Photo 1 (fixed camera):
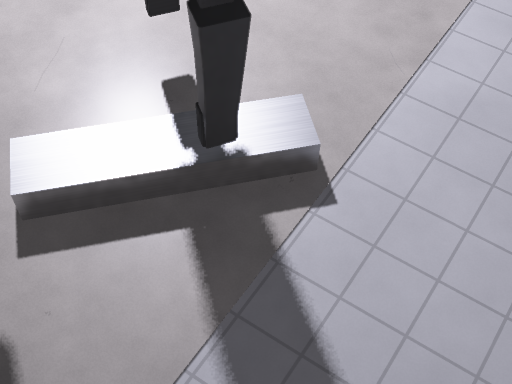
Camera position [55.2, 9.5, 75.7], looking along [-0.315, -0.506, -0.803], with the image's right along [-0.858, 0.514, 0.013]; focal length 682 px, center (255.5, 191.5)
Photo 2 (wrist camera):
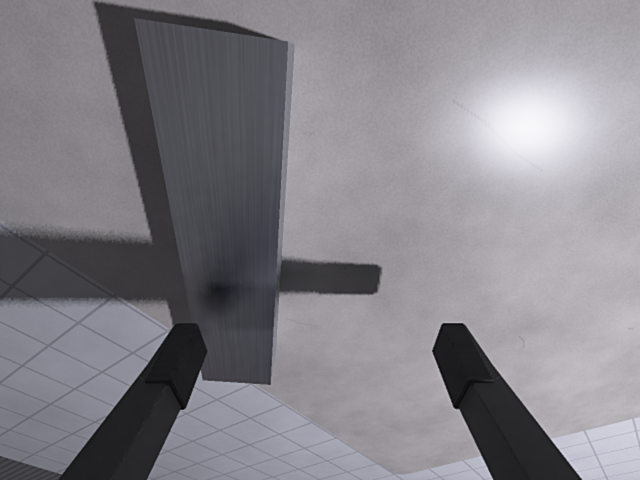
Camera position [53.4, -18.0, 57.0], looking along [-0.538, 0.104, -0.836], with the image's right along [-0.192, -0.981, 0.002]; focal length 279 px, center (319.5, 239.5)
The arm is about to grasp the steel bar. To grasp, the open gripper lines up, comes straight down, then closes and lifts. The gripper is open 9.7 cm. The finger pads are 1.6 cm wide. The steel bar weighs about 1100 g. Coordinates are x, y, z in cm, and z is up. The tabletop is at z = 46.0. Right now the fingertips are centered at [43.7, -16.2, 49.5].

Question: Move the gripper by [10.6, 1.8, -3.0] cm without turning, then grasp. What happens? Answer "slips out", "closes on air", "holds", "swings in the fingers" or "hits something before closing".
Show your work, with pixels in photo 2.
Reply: Open fingertips: [38, 47] and [352, 47]
Their height above the table: 0.5 cm
Way in: clear.
The fingers overlap it by 1.7 cm from their tips.
Width at the pads: 3.8 cm
Once gripped, the pads press on it head-on.
Weight: about 1100 g
Center of mass: [236, 257], 7.7 cm horizontally from the middle of where it's gripped
That's more twist than the pads can resist.
Answer: swings in the fingers

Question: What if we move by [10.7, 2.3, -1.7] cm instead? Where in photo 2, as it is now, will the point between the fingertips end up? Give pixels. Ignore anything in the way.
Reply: [160, 47]

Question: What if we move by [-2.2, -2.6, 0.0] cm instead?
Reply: [385, 361]

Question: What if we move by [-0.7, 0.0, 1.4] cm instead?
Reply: [323, 379]

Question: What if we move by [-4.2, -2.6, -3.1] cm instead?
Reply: [376, 333]
